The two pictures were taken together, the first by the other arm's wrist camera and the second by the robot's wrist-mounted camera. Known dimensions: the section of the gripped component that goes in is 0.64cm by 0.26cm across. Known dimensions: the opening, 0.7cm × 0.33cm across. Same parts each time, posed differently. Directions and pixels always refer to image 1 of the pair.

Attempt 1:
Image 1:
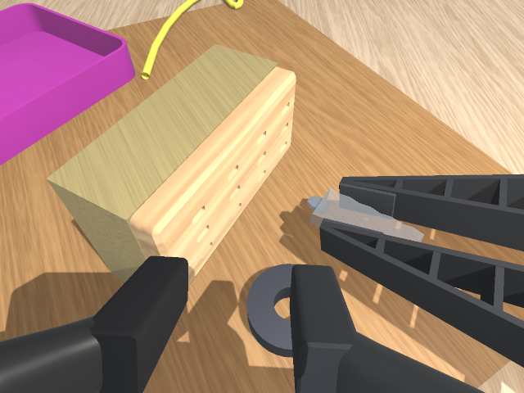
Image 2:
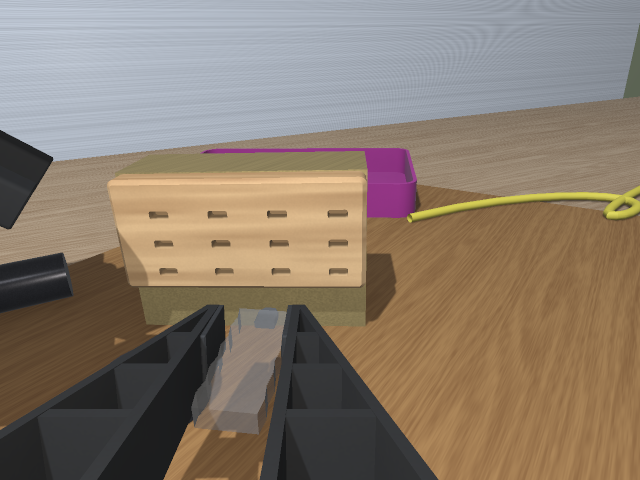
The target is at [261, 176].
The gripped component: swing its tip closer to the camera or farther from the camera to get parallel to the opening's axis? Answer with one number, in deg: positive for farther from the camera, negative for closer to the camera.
-1

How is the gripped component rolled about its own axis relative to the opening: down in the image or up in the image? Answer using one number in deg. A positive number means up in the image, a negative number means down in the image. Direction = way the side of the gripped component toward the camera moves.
+2

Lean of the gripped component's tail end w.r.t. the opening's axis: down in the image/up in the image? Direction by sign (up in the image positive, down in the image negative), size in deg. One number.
-4

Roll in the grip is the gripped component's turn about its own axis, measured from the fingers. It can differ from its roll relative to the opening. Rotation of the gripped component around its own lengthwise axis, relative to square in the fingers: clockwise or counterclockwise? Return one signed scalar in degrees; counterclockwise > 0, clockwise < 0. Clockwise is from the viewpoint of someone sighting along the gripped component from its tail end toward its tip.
0

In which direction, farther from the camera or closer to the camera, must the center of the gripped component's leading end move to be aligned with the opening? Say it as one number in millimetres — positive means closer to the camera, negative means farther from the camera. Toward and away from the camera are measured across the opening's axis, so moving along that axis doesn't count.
+1.3
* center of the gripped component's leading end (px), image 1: [308, 199]
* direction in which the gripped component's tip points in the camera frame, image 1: [-0.84, -0.43, 0.31]

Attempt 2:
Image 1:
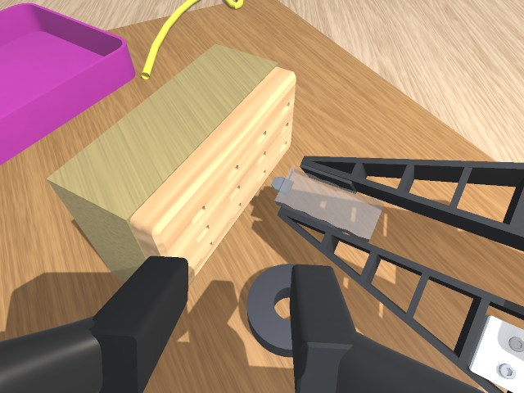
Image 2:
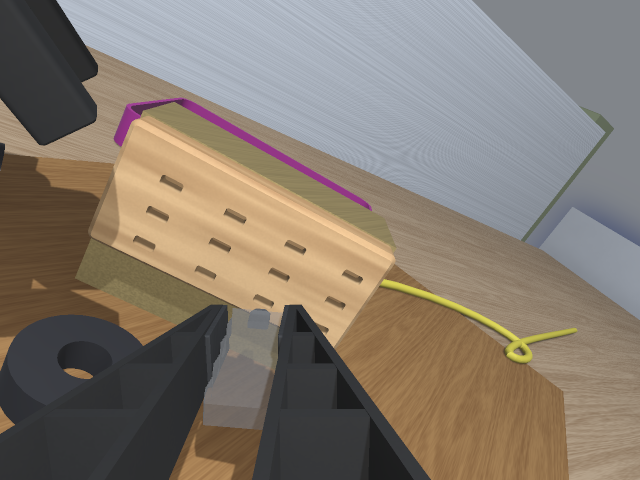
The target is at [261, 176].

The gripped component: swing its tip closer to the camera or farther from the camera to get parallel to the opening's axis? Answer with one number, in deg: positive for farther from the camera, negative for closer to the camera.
0

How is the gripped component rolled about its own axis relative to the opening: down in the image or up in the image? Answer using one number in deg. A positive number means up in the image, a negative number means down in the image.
-23

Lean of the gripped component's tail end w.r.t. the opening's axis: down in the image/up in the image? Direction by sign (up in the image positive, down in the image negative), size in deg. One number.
0

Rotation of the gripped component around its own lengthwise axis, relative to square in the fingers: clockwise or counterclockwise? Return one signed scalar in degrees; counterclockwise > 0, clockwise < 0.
-6

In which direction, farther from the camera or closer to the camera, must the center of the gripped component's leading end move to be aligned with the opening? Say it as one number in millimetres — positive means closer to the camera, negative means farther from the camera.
+0.2
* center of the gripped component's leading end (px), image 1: [272, 181]
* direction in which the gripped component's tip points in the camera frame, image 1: [-0.88, -0.37, 0.29]

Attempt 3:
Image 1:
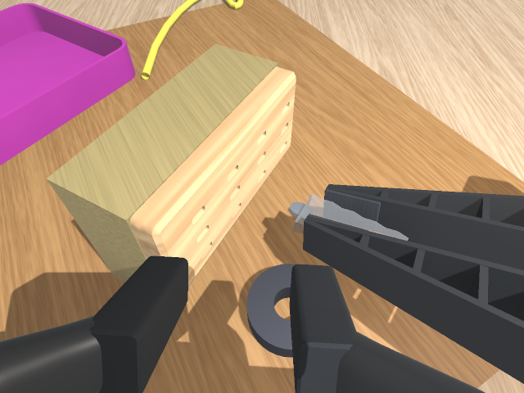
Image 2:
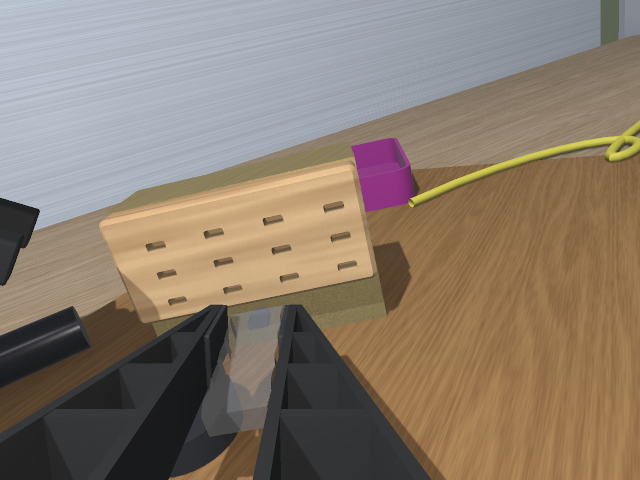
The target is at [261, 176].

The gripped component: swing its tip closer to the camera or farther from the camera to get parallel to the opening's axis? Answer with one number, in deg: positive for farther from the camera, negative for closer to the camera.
+2

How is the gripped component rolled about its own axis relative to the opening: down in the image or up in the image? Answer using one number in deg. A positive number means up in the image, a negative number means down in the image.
+1

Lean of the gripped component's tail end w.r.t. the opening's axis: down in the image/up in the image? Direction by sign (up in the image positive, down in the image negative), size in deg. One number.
-2

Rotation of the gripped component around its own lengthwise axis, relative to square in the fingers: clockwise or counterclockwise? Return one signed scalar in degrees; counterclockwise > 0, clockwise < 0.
+12

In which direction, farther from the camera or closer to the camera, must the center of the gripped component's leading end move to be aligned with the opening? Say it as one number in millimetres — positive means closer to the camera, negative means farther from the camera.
-4.7
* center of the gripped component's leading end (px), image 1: [291, 206]
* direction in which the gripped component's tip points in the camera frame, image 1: [-0.87, -0.41, 0.26]
